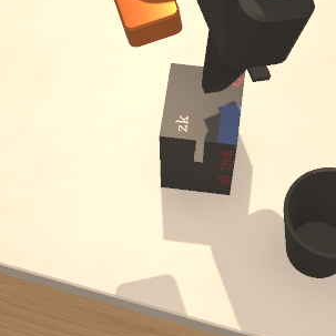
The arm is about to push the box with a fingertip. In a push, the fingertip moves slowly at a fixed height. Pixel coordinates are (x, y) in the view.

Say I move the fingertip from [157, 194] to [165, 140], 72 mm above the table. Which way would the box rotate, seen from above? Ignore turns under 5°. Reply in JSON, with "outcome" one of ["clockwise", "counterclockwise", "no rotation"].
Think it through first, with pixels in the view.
In the view, it goes mostly up.
The center of mass is at [201, 131]. Projected to the push's height, it's at [202, 118].
The push's line passes left of the center of mass.
Pushing up, left of the center of mass, turns it clockwise.
Answer: {"outcome": "clockwise"}
